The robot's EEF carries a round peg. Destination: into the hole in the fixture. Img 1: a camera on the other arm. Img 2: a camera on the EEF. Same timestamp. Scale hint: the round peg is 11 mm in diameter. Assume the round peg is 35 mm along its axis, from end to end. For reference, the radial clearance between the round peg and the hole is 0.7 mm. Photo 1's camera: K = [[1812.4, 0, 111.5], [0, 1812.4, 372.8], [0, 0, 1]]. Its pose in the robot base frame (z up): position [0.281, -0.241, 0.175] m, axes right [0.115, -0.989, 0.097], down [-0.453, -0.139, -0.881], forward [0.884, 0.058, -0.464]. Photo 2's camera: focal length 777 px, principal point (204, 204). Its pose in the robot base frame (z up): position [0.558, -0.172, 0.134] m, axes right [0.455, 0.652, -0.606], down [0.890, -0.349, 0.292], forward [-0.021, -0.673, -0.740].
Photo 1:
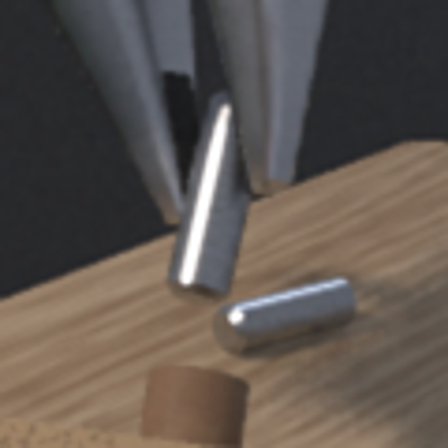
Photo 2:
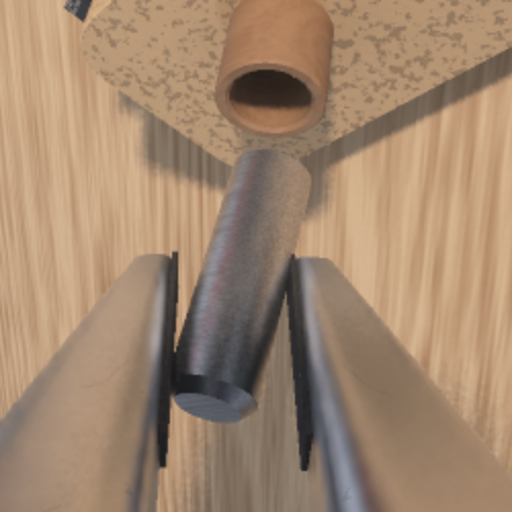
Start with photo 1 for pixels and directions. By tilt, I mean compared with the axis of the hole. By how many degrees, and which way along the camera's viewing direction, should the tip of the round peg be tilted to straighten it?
4° toward the camera
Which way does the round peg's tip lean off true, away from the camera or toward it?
Away
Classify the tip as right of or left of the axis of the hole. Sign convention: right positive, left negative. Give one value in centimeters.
-0.25
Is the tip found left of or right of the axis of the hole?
left
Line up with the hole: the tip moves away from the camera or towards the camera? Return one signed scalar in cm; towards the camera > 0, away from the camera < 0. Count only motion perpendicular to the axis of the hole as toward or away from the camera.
0.05
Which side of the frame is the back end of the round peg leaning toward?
Right
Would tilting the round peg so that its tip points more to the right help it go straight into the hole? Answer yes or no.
yes
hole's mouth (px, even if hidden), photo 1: (199, 378)
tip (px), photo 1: (195, 299)
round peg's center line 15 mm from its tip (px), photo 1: (214, 214)
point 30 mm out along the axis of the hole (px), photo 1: (223, 207)
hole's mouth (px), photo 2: (269, 102)
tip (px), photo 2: (274, 167)
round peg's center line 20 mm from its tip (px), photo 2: (239, 292)
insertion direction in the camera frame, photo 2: [0.16, -0.80, 0.57]
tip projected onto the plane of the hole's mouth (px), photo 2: (284, 96)
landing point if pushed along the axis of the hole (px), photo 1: (184, 377)
